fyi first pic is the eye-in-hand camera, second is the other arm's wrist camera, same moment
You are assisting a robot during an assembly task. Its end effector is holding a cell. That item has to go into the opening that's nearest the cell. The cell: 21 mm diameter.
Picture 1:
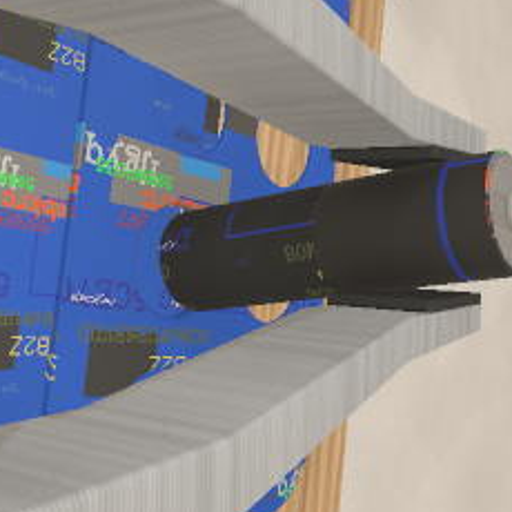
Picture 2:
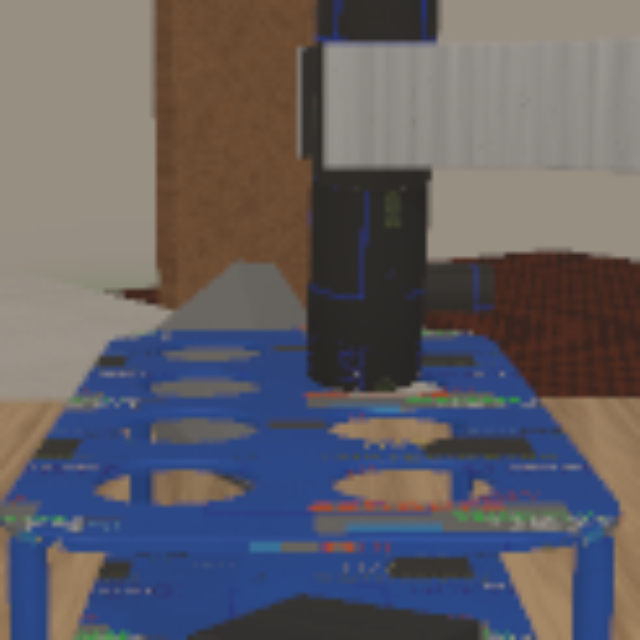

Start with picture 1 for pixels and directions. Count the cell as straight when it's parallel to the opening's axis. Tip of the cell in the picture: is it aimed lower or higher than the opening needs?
lower

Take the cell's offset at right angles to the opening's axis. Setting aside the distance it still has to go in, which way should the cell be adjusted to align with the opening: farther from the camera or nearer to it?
Nearer

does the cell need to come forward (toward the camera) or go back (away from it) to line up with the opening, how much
forward, 3.7 mm

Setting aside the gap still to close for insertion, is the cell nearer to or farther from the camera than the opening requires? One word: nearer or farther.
farther
